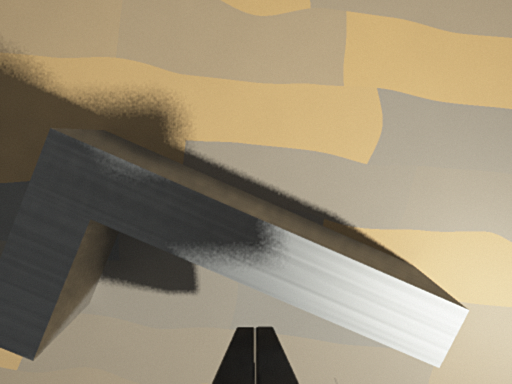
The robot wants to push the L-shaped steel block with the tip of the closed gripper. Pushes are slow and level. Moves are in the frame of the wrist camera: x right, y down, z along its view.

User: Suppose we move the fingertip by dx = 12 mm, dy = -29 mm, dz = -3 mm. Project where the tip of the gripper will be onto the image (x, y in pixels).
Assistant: [305, 234]

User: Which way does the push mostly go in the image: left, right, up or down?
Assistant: up

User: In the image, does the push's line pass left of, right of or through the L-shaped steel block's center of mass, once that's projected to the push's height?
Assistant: Right of it

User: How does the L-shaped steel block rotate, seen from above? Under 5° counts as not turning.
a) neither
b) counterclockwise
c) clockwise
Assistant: b

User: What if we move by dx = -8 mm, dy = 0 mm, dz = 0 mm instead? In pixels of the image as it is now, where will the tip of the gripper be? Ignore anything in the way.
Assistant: [222, 352]

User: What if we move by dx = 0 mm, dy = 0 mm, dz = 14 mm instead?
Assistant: [255, 334]
